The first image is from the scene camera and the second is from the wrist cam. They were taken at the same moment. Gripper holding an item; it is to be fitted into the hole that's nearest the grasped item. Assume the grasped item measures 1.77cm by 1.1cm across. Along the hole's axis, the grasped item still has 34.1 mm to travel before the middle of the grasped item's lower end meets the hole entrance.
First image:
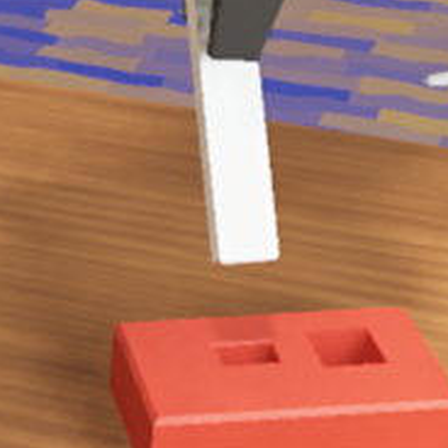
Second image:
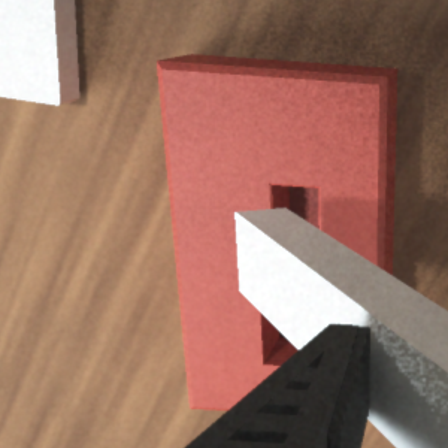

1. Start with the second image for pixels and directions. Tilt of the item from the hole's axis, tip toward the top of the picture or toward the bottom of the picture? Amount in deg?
1° up
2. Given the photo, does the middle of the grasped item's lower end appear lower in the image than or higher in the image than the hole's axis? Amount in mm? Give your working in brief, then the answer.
Tip at [261, 248], hole at [295, 222]
Gap along the axis ≈ 34.1 mm
Pushed straight in, it lands at [295, 209]
Its miss has a component of 13.3 px toward the top of the picture
Scale that way ≈ 3.74 px/mm
Offset = 13.3 / 3.74 = 3.6 mm
Answer: 3.6 mm higher
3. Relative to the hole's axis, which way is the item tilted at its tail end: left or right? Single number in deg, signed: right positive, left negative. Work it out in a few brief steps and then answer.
Tip at [261, 248]
50 mm back along its center line: [359, 327]
If it were straight, that would be at [178, 343]
The difference has a component of 167.6 px right
At about 6.08 px/mm, that's 167.6 / 6.08 = 27.6 mm
Its tail end leans asin(27.6 / 50) = 34° that way, so its tip points left
Answer: 34
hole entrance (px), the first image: [247, 353]
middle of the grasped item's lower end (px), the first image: [244, 261]
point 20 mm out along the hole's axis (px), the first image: [252, 299]
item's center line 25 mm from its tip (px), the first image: [236, 181]
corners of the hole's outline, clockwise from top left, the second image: [271, 185], [318, 188], [319, 257], [274, 254]
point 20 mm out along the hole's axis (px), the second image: [277, 244]
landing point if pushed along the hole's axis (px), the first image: [236, 353]
